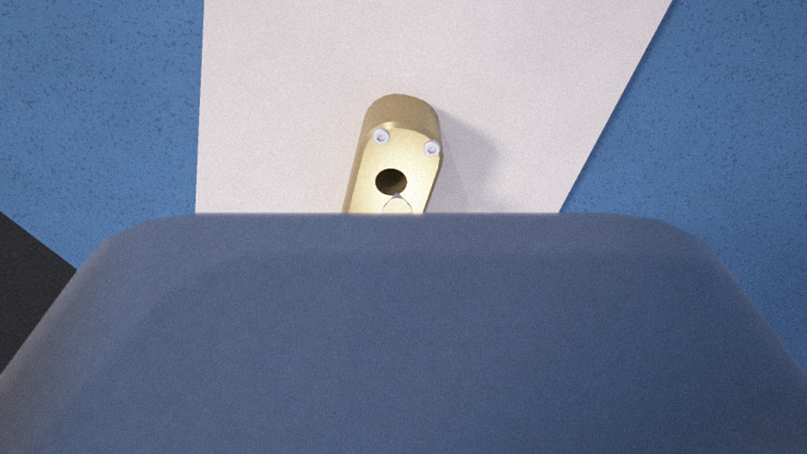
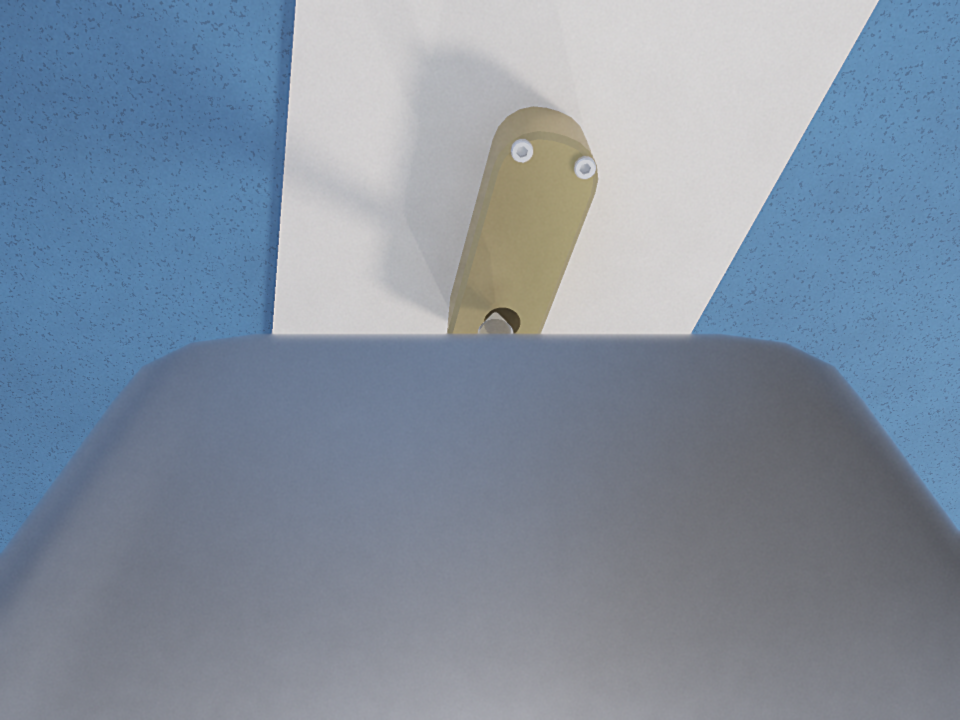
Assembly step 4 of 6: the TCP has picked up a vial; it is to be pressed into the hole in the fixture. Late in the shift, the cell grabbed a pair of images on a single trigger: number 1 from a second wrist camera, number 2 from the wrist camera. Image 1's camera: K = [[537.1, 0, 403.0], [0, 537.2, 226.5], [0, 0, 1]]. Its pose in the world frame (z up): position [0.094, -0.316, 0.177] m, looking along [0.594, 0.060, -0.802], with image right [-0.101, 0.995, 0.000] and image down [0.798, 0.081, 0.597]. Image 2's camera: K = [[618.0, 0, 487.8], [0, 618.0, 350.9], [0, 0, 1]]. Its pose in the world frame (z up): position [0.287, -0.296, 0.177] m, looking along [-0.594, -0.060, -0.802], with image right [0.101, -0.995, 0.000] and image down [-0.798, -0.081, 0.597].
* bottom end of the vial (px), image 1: [397, 196]
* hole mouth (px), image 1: [391, 182]
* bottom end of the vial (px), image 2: [495, 316]
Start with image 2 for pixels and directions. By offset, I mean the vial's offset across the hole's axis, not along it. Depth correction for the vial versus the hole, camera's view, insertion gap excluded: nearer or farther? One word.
farther
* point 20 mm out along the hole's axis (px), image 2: [503, 365]
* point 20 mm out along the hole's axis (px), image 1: [389, 217]
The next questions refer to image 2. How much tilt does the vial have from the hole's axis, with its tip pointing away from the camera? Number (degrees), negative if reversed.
0
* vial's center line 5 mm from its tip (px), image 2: [495, 325]
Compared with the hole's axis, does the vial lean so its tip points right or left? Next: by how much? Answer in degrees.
right, 1°
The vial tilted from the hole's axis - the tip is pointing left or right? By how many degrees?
right, 1°
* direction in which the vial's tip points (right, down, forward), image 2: [0.01, -0.60, 0.80]
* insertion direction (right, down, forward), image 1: [0.00, -0.60, 0.80]
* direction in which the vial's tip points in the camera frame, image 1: [-0.01, -0.60, 0.80]
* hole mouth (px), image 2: [502, 322]
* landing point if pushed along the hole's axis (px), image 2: [495, 311]
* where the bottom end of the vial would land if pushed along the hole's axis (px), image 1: [397, 192]
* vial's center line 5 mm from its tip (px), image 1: [397, 204]
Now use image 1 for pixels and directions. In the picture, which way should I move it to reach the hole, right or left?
left
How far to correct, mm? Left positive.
2.1 mm
